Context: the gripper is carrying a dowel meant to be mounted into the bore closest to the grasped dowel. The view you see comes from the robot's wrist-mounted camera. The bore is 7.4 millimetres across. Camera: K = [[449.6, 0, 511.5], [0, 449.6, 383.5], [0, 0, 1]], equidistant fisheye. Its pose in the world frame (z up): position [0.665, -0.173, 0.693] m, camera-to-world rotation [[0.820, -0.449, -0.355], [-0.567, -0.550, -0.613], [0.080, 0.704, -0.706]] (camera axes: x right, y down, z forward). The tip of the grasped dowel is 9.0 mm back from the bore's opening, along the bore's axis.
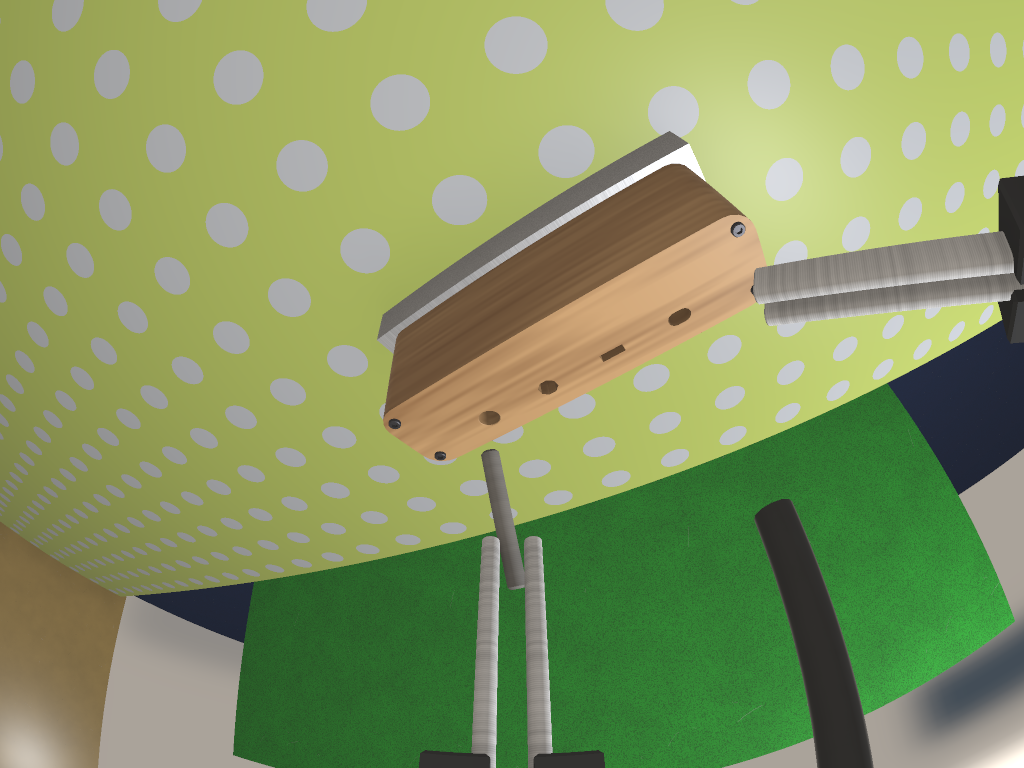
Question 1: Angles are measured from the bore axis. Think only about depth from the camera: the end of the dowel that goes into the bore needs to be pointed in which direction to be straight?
Away from the camera

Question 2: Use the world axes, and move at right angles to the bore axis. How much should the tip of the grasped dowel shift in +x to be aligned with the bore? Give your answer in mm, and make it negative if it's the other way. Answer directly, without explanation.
4.2

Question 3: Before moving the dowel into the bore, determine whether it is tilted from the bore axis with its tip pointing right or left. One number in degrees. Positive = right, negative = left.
-7

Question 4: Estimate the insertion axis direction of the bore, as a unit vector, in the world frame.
[0.00, 0.00, -1.00]

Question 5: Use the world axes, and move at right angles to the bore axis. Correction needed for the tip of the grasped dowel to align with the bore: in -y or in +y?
+y

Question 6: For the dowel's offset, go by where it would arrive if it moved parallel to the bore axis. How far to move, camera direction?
6.5 mm toward the camera.

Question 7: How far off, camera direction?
6.5 mm too far from the camera.

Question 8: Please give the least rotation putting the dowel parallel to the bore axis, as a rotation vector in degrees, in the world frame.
[-20, 5, 0]

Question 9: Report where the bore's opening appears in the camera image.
[489, 418]

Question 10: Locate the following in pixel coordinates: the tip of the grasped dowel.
[489, 451]

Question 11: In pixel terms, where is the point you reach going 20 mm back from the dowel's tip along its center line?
[501, 508]

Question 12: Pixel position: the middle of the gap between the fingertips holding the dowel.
[512, 545]

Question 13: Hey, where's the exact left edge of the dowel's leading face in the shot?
[483, 452]

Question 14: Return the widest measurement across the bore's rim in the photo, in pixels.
21

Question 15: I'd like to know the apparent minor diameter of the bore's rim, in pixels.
14

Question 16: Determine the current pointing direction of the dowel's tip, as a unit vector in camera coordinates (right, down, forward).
[-0.20, -0.89, 0.42]

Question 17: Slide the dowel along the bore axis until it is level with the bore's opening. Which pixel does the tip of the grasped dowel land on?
[488, 430]
